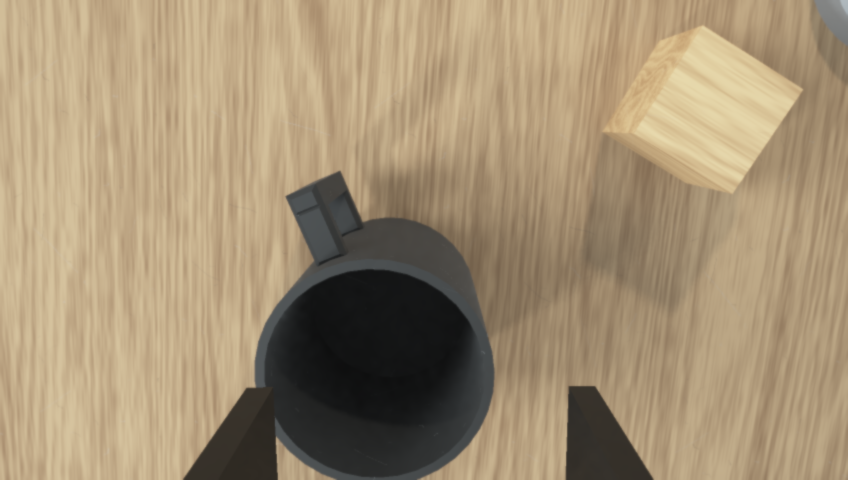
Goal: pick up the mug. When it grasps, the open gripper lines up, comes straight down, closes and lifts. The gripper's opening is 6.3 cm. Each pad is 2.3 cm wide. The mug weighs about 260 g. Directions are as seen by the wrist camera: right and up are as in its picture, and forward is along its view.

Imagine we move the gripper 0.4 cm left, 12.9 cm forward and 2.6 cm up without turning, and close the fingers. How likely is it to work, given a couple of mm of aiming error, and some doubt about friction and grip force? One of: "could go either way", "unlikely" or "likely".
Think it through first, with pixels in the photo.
Open fingertips: (338, 280) and (488, 279)
Their height above the table: 5.0 cm
Way in: a finger hits the mug at (303, 282).
Answer: unlikely

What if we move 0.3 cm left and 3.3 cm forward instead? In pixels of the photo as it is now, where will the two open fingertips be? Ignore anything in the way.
(292, 398) and (527, 397)

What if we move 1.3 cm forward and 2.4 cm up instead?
(289, 319) and (553, 317)
